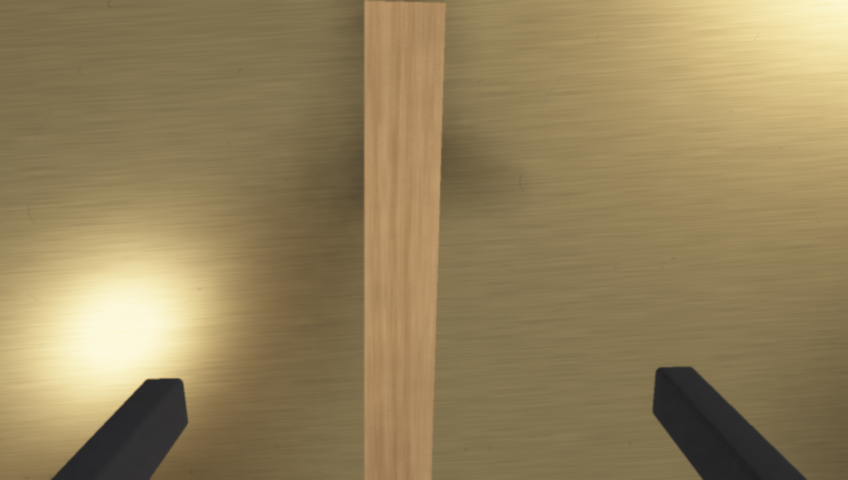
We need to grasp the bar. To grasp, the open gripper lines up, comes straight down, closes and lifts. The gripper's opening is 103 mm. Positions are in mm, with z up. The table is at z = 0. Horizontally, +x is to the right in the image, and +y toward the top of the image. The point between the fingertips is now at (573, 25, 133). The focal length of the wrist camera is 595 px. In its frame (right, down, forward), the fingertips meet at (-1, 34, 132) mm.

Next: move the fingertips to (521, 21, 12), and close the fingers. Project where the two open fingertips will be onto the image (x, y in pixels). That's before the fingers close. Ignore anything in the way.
(169, 264) and (415, 259)

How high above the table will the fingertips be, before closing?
12 mm

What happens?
A finger hits the bar on the way in.
